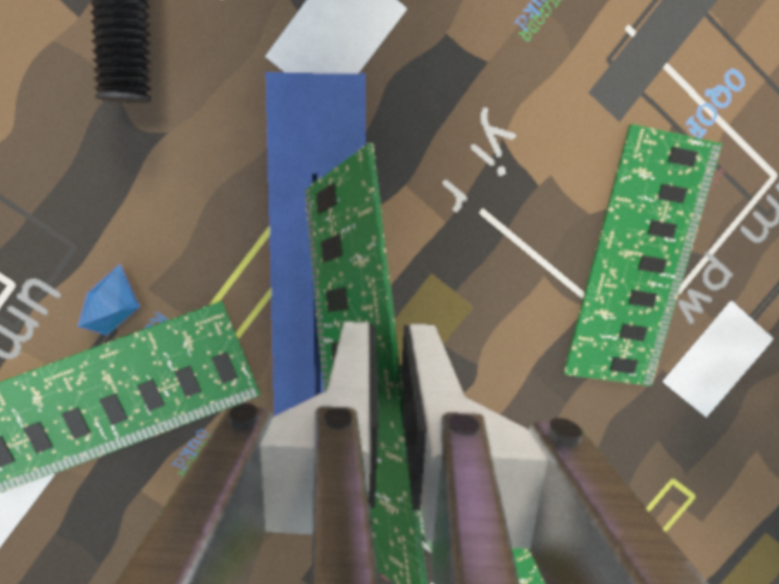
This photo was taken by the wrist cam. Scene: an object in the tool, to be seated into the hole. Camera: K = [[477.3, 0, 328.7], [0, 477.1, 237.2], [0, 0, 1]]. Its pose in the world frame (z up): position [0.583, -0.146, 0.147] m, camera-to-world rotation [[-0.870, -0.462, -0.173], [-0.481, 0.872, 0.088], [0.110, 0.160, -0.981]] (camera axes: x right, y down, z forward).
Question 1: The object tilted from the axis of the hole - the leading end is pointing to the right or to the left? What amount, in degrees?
Left, 24°

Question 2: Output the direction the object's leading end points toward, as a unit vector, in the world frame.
[0.13, 0.46, -0.88]

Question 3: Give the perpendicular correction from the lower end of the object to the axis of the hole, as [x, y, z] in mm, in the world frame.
[-0.3, -1.5, 0.0]

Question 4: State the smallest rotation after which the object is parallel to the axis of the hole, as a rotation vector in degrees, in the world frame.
[-27, 8, 0]

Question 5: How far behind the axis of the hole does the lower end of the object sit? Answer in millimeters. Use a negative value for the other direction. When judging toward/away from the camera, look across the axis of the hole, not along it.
0.9

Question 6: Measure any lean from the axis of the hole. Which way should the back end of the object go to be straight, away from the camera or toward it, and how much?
Away from the camera, 16 degrees.

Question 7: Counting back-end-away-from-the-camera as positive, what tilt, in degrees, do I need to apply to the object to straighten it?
16 degrees

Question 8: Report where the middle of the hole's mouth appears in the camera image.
(316, 315)

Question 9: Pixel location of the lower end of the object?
(322, 353)

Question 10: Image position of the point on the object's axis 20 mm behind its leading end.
(355, 354)

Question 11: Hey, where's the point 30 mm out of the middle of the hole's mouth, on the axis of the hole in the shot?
(325, 348)

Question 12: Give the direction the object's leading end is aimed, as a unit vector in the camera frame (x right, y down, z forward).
[-0.43, 0.20, 0.88]

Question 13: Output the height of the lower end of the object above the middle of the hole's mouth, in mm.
30.5 mm

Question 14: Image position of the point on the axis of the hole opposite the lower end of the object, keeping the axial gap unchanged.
(325, 349)
